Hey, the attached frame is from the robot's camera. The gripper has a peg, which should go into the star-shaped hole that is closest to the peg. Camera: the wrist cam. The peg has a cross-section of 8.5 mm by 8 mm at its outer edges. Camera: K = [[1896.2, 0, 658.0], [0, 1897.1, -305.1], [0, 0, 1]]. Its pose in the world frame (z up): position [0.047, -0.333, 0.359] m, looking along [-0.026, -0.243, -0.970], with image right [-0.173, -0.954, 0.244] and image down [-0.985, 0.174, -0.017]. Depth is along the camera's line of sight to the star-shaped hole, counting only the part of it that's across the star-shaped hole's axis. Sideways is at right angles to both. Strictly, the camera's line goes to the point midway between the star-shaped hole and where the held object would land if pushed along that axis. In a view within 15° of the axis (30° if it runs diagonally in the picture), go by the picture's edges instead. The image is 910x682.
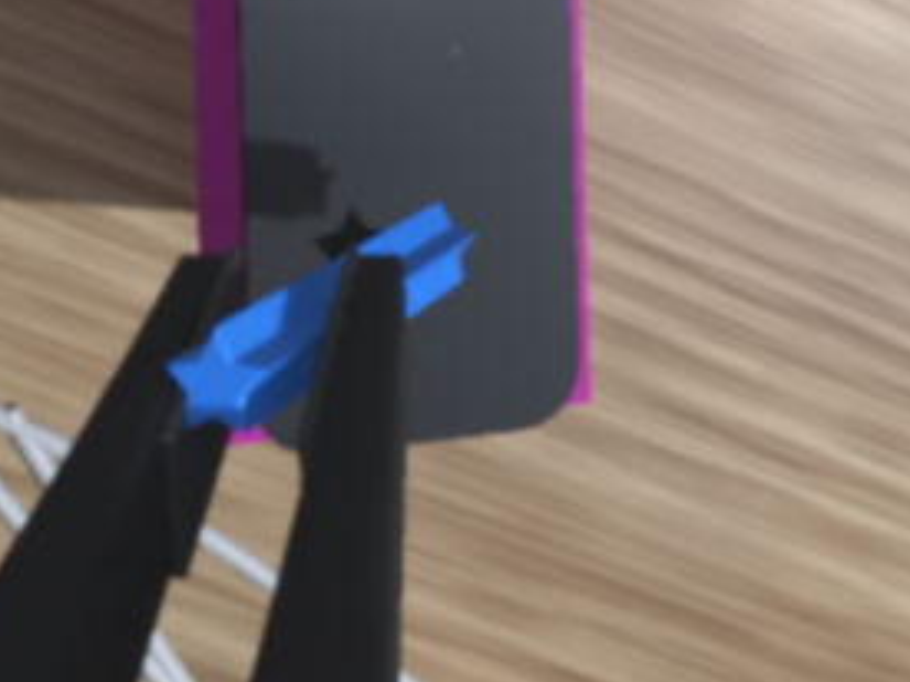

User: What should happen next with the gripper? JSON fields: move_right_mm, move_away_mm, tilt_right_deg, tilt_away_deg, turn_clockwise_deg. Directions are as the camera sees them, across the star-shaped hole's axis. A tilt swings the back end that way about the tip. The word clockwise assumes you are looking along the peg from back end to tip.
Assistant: {"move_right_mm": -8.8, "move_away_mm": 1.7, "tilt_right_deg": 22, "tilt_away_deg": 14, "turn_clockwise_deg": -2}
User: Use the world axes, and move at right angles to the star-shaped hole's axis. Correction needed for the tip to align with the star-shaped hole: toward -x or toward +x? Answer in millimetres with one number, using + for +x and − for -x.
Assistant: -3.5
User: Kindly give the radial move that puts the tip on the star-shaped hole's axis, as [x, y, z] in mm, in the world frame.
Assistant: [-3.5, 8.3, 0.0]
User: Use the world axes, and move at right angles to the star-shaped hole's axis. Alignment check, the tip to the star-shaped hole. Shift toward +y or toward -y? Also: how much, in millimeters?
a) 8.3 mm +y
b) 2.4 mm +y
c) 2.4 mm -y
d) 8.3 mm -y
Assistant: a
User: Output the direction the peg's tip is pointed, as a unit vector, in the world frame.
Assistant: [-0.14, -0.42, -0.90]
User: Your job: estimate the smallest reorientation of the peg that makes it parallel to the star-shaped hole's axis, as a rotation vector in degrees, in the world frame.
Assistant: [25, -9, 0]
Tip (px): (439, 244)
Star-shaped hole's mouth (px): (353, 249)
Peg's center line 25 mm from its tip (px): (355, 296)
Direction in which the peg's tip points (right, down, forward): [0.20, 0.08, 0.98]
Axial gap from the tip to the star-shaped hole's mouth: 18.2 mm
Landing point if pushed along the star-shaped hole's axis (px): (418, 202)
